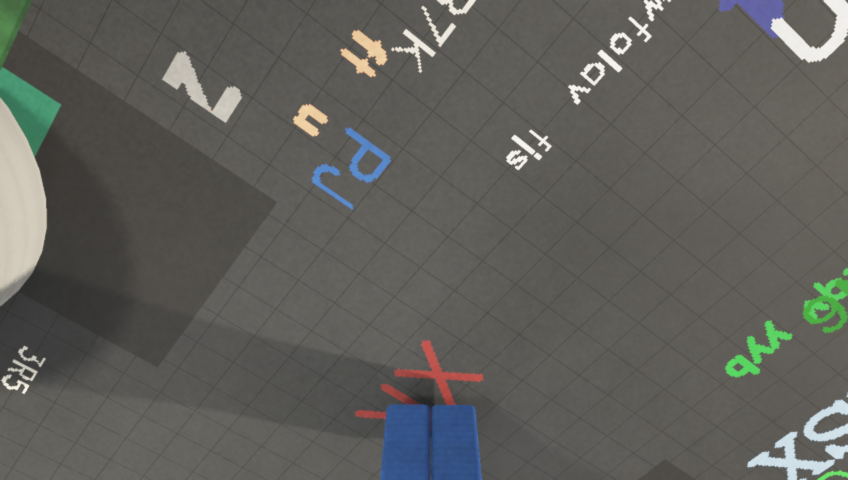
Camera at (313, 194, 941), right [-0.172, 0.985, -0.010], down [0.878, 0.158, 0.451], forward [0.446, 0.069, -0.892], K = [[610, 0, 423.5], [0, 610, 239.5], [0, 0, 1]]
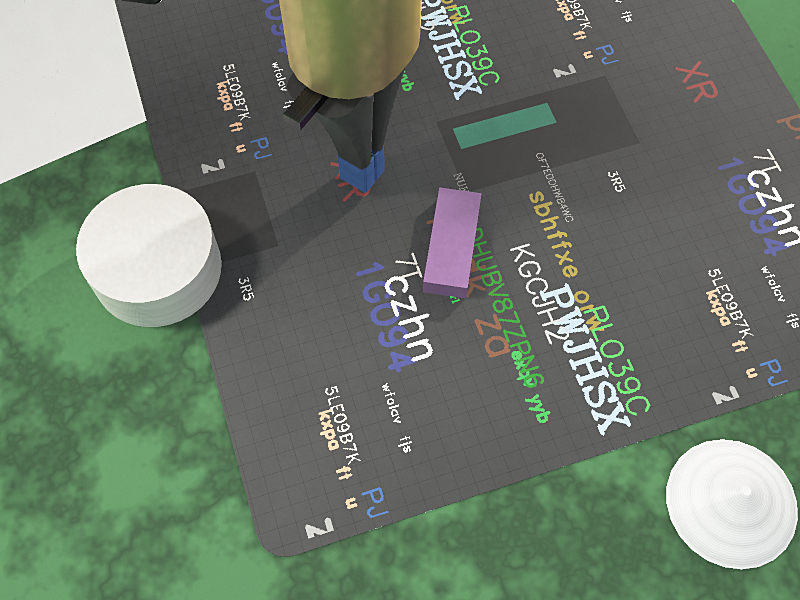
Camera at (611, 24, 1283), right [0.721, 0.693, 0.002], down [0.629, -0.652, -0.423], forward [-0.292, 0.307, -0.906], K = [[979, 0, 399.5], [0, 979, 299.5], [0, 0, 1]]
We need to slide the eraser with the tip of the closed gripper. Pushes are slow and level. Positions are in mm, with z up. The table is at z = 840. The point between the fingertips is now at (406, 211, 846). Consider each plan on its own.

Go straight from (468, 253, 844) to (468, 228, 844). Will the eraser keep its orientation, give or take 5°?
No.

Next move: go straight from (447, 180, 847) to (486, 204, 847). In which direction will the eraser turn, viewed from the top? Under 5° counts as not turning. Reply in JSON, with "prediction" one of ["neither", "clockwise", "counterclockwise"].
{"prediction": "counterclockwise"}

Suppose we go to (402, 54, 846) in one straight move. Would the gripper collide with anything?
Yes

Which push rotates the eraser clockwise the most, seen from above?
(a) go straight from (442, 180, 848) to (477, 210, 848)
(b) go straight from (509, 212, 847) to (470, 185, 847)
(b)

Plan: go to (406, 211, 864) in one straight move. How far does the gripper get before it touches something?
All the way

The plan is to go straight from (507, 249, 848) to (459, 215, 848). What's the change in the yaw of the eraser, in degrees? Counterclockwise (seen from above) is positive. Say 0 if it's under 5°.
38

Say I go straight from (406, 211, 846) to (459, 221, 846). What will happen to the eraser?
It slides, and turns clockwise by about 30° (seen from above).

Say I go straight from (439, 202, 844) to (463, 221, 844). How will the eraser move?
It slides, and turns clockwise by about 25° (seen from above).

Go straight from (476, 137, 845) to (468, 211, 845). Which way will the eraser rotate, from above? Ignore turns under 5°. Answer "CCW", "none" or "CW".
CCW

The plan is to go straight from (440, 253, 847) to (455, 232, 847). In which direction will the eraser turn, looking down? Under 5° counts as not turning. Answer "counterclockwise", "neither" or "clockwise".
neither

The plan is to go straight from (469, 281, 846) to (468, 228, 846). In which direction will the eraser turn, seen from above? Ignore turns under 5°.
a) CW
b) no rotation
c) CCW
c
